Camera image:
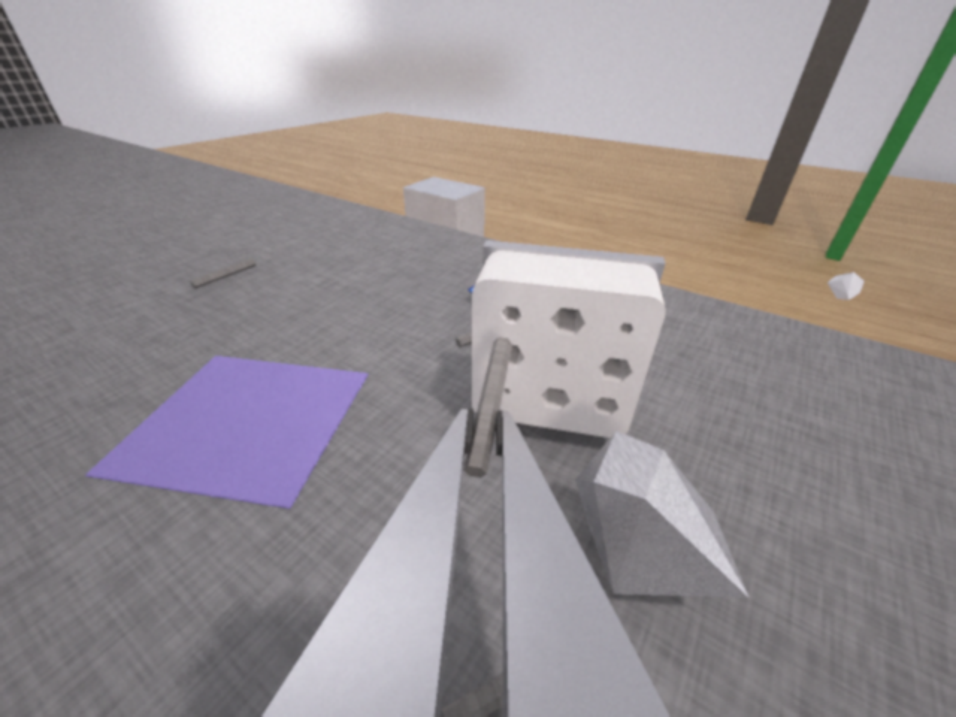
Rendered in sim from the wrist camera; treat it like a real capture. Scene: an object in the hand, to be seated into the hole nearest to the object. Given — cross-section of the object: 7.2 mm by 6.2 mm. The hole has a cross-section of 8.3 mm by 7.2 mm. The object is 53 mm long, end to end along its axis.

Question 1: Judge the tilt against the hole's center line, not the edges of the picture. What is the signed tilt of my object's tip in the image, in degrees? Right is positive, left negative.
-3°
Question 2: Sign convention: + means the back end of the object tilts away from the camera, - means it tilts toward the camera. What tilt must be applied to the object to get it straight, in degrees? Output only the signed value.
-10
